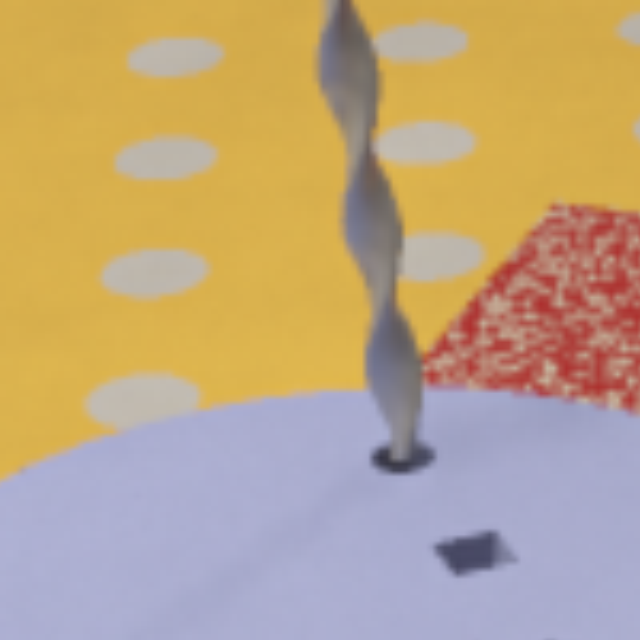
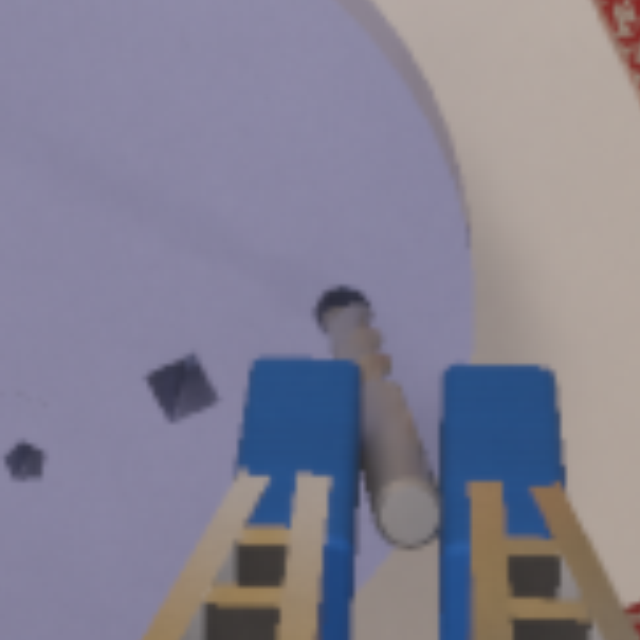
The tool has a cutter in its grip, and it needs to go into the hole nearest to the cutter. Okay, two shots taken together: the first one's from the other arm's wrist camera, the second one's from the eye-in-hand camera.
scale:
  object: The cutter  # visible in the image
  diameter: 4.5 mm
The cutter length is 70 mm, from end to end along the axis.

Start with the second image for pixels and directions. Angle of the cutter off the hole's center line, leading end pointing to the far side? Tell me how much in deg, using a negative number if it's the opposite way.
+6.0

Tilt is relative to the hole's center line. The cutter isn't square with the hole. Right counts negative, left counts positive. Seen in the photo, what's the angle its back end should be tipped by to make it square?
4.1°
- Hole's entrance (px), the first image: [402, 457]
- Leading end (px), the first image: [405, 450]
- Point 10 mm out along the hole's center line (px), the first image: [394, 337]
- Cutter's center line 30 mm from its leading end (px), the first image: [346, 61]
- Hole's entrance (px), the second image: [343, 313]
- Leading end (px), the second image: [348, 317]
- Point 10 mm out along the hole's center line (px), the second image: [340, 345]
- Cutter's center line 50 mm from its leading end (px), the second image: [387, 444]
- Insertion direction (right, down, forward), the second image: [0.10, -0.22, 0.97]
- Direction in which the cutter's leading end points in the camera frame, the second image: [0.02, -0.12, 0.99]
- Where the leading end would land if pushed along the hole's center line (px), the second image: [348, 316]
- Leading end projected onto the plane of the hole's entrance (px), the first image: [406, 454]

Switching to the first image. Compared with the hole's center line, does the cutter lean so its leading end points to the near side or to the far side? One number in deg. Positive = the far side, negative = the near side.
-5.5

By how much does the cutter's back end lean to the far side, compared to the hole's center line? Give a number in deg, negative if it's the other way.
+5.5
